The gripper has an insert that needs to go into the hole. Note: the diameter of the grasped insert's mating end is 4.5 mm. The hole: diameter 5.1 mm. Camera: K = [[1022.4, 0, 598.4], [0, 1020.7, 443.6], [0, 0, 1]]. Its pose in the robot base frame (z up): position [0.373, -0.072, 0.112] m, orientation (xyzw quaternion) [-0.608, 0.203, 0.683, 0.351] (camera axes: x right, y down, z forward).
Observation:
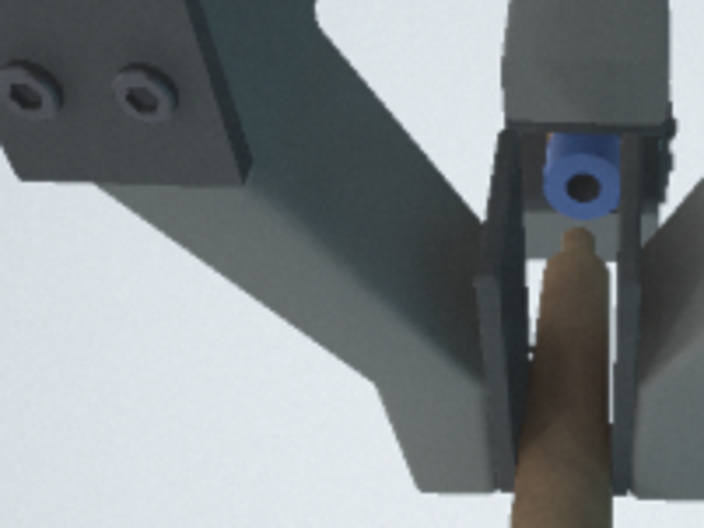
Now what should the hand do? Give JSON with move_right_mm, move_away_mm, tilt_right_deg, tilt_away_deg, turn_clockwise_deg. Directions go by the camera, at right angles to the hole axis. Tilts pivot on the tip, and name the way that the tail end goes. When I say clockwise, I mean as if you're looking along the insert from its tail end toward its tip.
{"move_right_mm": 0.2, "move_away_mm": 0.0, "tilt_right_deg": 0, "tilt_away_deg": 0, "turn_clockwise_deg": 0}

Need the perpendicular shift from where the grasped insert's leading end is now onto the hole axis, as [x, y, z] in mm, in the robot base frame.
[0.0, 0.0, -0.2]

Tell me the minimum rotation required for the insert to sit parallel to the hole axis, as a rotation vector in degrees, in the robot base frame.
[0, 0, 0]

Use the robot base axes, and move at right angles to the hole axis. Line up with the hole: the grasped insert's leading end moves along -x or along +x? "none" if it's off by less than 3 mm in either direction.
none
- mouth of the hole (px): [583, 188]
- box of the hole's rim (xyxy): [565, 173, 601, 202]
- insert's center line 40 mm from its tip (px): [563, 479]
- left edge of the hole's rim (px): [565, 186]
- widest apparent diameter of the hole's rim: 36 px
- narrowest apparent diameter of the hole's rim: 29 px
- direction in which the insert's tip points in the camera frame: [0.03, -0.78, 0.62]
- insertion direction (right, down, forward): [0.03, -0.78, 0.62]

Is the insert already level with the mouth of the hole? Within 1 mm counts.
no
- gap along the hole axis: 11.0 mm
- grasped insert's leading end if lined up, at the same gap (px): [580, 239]
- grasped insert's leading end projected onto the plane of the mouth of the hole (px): [582, 188]
